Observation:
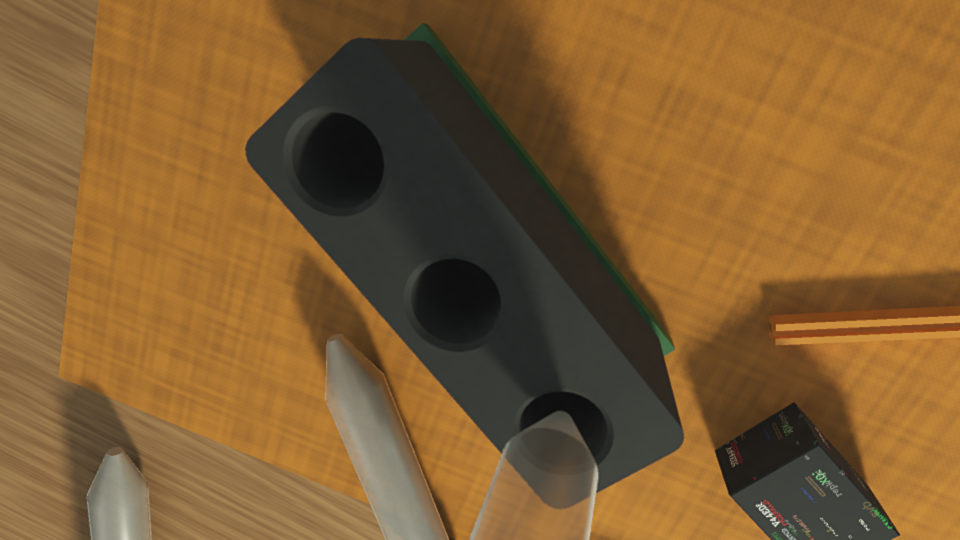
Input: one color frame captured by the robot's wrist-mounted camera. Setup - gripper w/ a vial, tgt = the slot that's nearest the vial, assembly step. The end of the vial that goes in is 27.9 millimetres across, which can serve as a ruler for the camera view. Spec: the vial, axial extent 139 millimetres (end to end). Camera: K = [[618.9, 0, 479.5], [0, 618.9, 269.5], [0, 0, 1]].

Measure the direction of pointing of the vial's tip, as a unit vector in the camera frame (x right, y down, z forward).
[0.26, -0.34, 0.90]
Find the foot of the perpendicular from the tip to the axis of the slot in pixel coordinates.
[562, 434]
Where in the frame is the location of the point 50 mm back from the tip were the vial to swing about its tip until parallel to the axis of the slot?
[554, 533]
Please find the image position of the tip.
[561, 420]
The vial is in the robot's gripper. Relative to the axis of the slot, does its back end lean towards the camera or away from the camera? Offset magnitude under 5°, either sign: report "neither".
neither
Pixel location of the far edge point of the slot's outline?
[560, 469]
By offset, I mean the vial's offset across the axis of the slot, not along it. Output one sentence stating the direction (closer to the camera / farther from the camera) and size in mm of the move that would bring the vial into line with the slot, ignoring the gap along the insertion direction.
Move it 5.1 mm farther from the camera.
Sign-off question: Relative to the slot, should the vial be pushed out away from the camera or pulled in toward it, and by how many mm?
Out away from the camera, 5.1 mm
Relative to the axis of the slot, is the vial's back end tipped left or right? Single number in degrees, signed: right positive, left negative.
-6
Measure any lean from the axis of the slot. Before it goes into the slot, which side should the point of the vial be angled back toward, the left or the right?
It should be angled back toward the left.
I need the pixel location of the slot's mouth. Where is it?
[562, 433]
